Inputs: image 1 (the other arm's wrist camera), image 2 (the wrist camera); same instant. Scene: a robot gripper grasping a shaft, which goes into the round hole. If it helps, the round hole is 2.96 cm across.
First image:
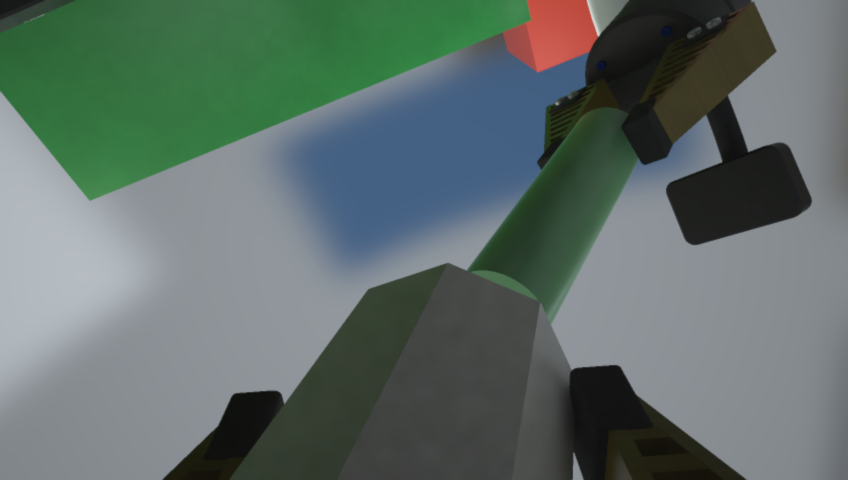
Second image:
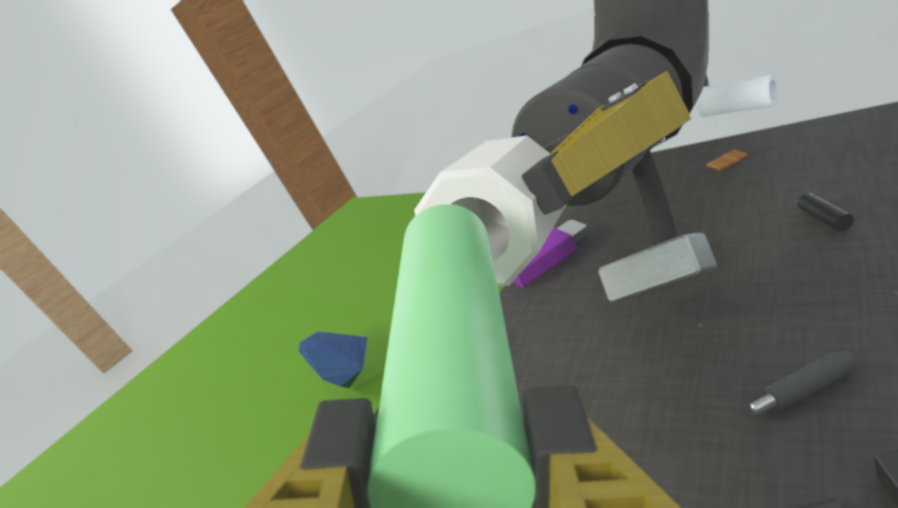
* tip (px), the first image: x=499, y=309
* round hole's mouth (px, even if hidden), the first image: x=457, y=359
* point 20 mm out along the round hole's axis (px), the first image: x=474, y=314
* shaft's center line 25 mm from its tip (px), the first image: x=532, y=258
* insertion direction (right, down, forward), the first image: [-0.27, 0.42, -0.87]
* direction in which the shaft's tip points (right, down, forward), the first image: [-0.51, 0.58, -0.63]
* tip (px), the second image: x=446, y=243
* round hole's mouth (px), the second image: x=473, y=232
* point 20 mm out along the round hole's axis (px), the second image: x=456, y=250
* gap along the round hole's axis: 32.6 mm
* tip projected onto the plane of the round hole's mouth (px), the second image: x=475, y=214
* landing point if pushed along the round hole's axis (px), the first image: x=479, y=382
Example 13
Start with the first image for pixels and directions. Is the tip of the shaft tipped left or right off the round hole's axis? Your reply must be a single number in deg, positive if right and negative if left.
-12
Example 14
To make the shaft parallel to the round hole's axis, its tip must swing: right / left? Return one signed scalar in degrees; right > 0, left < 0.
12
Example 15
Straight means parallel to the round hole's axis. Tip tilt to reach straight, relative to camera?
18° toward the camera.
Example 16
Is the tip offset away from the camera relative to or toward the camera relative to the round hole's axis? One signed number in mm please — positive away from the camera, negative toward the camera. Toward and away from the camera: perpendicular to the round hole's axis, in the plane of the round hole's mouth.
4.4
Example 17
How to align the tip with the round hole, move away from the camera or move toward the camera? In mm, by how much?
toward, 4.4 mm
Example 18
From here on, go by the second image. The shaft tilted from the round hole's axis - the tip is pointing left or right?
left
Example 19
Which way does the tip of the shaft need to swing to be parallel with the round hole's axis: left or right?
right
